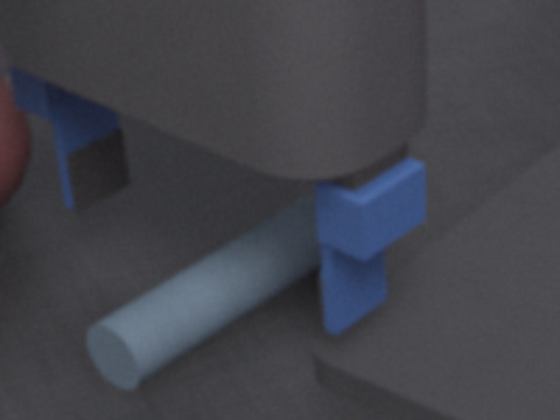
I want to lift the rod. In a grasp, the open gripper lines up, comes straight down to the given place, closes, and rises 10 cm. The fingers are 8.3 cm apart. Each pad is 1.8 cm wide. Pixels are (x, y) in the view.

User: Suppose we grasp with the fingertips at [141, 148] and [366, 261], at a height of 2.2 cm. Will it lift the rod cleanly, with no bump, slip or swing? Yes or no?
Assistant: No
